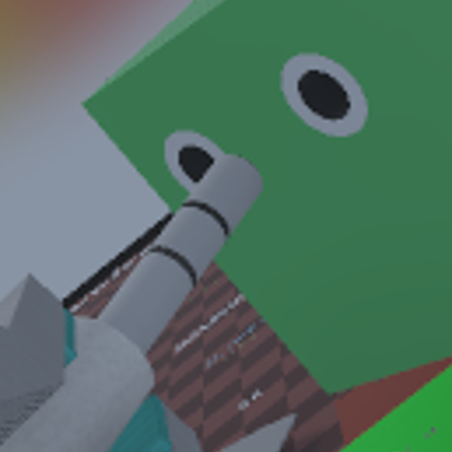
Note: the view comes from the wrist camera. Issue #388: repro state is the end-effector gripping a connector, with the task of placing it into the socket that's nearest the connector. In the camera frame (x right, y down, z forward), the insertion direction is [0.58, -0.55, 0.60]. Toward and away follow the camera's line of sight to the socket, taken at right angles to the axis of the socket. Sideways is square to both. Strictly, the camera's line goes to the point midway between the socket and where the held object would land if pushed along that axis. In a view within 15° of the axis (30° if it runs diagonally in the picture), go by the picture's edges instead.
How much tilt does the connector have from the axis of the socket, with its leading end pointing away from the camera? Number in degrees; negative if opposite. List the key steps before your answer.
Leading end at (242, 170)
30 mm back along its center line: (106, 356)
If it were straight, that would be at (87, 336)
The difference has a component of 2.2 px further from the camera
At about 4.73 px/mm, that's 2.2 / 4.73 = 0.5 mm
Its rear end leans asin(0.5 / 30) = 1° that way, so its leading end points nearer to the camera
=> -1
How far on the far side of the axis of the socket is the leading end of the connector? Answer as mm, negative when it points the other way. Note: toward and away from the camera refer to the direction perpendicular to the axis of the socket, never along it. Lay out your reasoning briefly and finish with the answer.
Leading end at (242, 170), socket at (323, 95)
Gap along the axis ≈ 13.4 mm
Pushed straight in, it lands at (302, 106)
Its miss has a component of 22.2 px further from the camera
Scale that way ≈ 5.53 px/mm
Offset = 22.2 / 5.53 = 4.0 mm
=> 4.0
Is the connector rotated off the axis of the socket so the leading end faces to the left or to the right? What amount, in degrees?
left, 5 deg
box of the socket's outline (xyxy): [298, 70, 349, 120]
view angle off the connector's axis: 53 deg
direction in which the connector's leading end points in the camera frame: [0.52, -0.62, 0.59]
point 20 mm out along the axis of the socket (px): (232, 194)
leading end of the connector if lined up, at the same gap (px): (263, 160)
